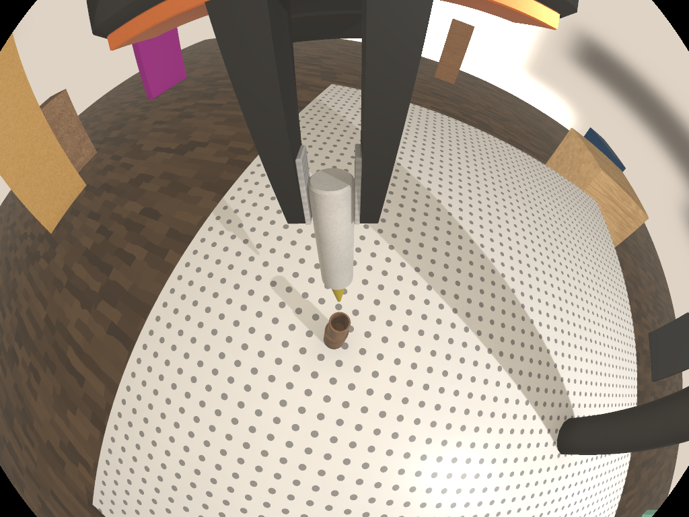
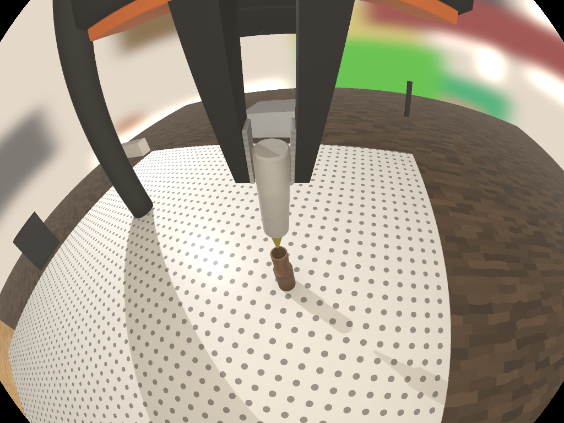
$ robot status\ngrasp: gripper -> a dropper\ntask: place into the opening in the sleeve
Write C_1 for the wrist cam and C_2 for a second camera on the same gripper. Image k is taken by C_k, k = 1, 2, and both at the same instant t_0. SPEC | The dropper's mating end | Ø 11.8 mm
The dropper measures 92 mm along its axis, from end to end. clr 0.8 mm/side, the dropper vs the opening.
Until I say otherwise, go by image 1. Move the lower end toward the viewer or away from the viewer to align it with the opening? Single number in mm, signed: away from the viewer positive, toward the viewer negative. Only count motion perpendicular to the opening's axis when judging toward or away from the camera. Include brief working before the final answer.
Image 1: lower end at (339, 300), opening at (339, 322)
Image 2: lower end at (277, 246), opening at (278, 252)
Let g be the gap along the axis, d the offset away from image 1's camera, and s the offset to the right in image 1
s ≈ -4.7 mm
In image 1 it looks 13.3 mm out along the axis: 0.27 g + 0.96 d + 0.05 s = 13.3
In image 2 it looks 5.0 mm out along the axis: 0.58 g - 0.72 d + 0.38 s = 5.0
Solving: g = 21.6 mm, d = 8.0 mm
=> -8.0

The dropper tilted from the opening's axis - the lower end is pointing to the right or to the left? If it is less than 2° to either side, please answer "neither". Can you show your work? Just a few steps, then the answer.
Lower end at (339, 300)
50 mm back along its center line: (335, 251)
If it were straight, that would be at (348, 263)
The difference has a component of 16.0 px to the left
At about 2.09 px/mm, that's 16.0 / 2.09 = 7.7 mm
Its rear end leans asin(7.7 / 50) = 9° that way, so its lower end points to the right
=> Right

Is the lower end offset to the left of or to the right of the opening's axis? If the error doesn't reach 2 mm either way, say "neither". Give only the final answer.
Left

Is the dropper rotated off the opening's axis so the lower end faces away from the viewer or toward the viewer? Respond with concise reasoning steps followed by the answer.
Lower end at (339, 300)
50 mm back along its center line: (335, 251)
If it were straight, that would be at (348, 263)
The difference has a component of 9.6 px away from the viewer
At about 1.81 px/mm, that's 9.6 / 1.81 = 5.3 mm
Its rear end leans asin(5.3 / 50) = 6° that way, so its lower end points toward the viewer
=> Toward

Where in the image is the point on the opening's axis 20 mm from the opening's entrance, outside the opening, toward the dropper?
(342, 314)

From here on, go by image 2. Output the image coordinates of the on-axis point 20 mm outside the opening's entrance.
(275, 239)

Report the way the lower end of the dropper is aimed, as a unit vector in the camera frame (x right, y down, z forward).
[0.02, 0.61, 0.79]

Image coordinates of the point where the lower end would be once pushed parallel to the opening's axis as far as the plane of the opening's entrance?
(281, 261)

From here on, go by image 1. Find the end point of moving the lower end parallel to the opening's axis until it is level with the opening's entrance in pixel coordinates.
(336, 310)

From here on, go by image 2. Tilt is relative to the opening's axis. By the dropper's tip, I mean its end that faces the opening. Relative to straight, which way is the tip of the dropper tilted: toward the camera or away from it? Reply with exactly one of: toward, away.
away

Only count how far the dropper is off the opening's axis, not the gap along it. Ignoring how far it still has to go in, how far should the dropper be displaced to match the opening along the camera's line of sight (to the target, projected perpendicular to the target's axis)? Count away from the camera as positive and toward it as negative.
+9.2 mm

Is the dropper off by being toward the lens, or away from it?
Toward the lens, 9.2 mm.
